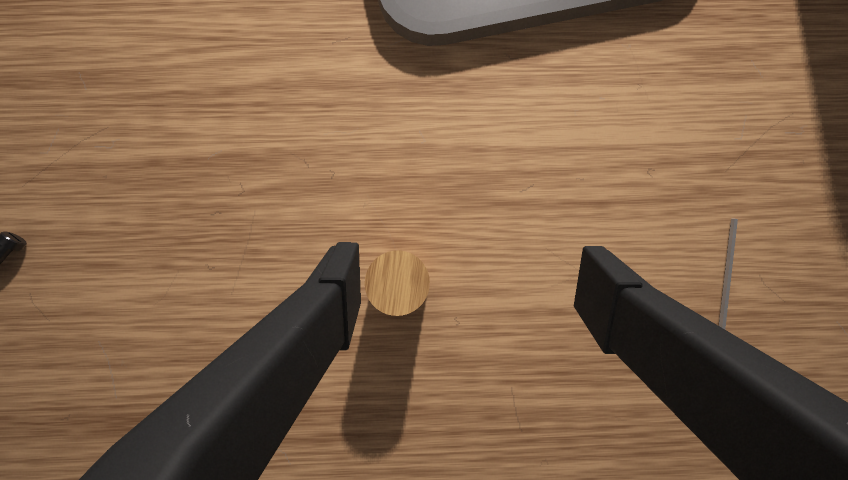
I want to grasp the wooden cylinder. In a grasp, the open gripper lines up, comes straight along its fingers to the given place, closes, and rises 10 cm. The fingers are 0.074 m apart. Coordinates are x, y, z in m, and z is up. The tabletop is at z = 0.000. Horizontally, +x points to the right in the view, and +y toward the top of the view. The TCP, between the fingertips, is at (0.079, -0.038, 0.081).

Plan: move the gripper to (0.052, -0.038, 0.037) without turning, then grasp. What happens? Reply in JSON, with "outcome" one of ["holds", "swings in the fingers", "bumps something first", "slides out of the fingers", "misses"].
{"outcome": "slides out of the fingers"}

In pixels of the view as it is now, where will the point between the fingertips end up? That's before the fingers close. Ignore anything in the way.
(397, 283)

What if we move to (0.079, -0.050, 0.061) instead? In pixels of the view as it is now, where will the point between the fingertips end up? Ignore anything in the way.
(463, 310)

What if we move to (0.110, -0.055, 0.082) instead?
(565, 327)

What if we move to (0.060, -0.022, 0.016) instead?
(416, 253)

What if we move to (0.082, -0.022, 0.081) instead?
(479, 229)
